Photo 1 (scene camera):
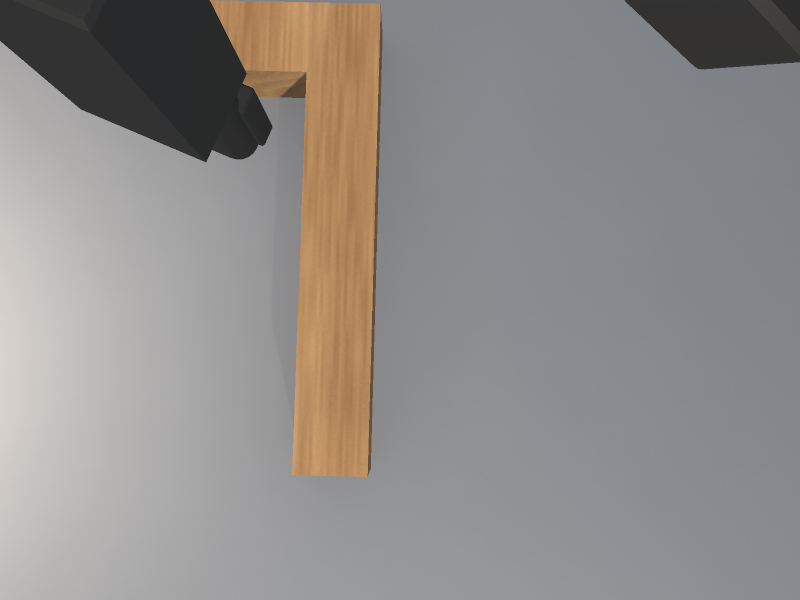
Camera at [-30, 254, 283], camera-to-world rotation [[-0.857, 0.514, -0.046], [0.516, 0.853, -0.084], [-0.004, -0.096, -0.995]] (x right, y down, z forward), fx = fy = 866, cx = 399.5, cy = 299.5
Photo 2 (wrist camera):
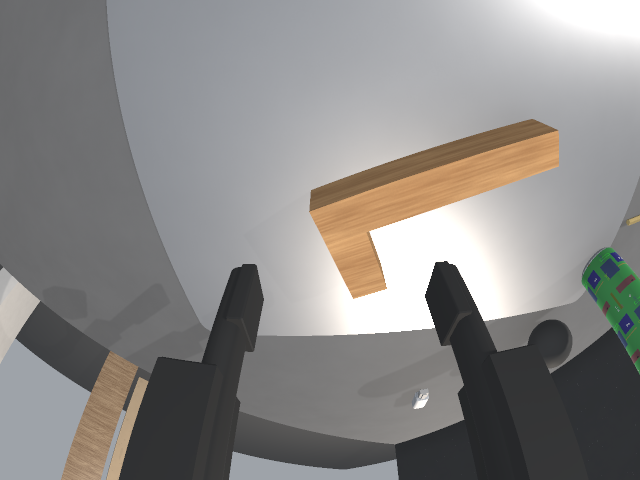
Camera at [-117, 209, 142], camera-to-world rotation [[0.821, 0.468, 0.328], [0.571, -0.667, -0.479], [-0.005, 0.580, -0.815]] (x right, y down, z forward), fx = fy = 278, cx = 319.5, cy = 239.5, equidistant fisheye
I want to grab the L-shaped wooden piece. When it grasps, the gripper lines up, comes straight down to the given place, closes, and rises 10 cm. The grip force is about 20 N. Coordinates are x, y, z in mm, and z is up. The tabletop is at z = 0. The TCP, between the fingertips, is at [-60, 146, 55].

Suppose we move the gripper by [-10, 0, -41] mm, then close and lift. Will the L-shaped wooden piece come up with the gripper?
No.
